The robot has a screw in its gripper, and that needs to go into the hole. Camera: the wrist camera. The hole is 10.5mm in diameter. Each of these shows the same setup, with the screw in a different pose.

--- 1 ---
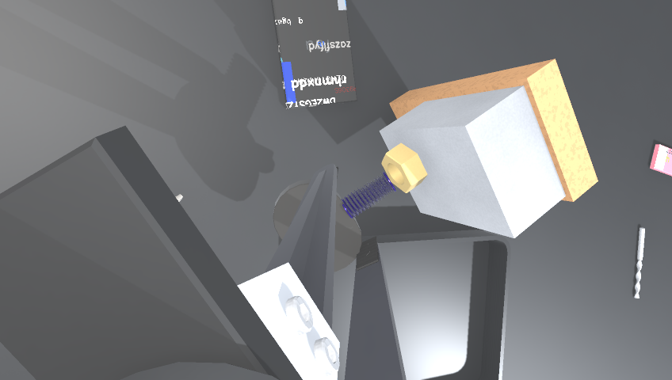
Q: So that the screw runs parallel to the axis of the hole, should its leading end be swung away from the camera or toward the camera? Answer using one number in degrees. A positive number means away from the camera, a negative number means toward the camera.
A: 20
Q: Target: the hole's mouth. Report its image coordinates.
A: [395, 174]

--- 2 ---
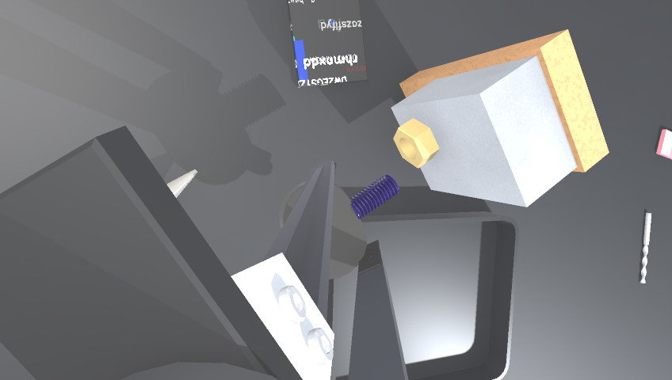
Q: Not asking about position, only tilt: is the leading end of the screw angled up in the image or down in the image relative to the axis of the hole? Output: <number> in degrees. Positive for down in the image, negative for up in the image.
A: 1
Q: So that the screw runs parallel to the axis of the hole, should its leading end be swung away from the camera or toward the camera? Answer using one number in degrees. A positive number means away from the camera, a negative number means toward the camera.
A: 0
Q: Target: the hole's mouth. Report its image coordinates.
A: [407, 148]
